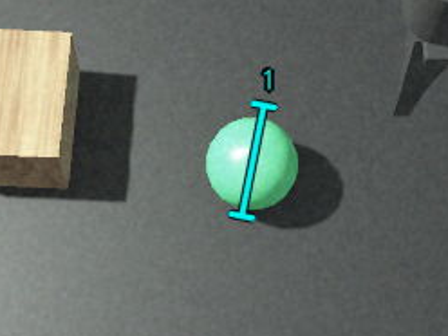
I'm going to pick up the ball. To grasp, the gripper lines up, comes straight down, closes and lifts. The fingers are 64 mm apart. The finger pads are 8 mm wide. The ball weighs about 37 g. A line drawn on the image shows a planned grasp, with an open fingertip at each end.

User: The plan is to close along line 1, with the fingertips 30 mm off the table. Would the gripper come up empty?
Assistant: No
